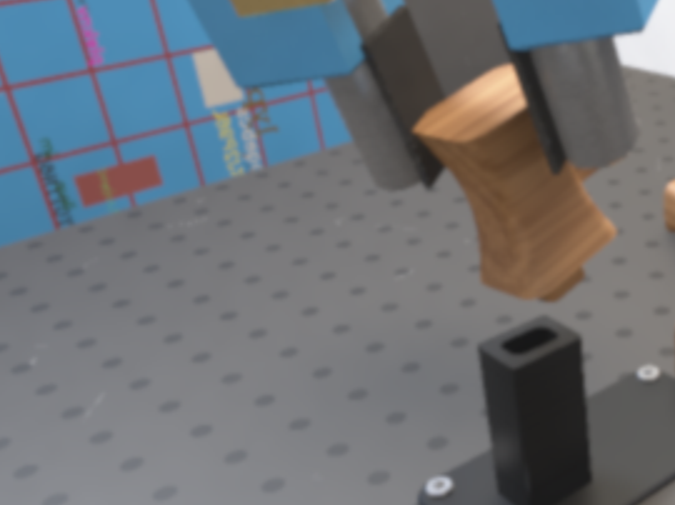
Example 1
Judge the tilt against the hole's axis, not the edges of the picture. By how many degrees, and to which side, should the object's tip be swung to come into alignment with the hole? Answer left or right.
14 degrees, left
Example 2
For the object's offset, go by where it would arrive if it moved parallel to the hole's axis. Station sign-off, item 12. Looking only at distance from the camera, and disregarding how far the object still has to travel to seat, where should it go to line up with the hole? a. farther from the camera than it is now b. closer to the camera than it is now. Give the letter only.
b
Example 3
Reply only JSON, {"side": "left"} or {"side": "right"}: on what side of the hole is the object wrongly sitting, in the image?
{"side": "right"}
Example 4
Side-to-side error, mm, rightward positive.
8 mm
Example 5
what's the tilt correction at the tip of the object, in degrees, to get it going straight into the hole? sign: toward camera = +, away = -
+7°
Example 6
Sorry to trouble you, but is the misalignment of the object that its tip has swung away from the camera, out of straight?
Yes
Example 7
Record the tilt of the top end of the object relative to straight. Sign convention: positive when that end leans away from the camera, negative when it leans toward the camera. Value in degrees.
-7°
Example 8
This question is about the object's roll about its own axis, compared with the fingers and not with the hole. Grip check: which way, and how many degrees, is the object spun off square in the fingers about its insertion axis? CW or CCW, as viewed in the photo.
CW 28°
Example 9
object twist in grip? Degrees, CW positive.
+28°
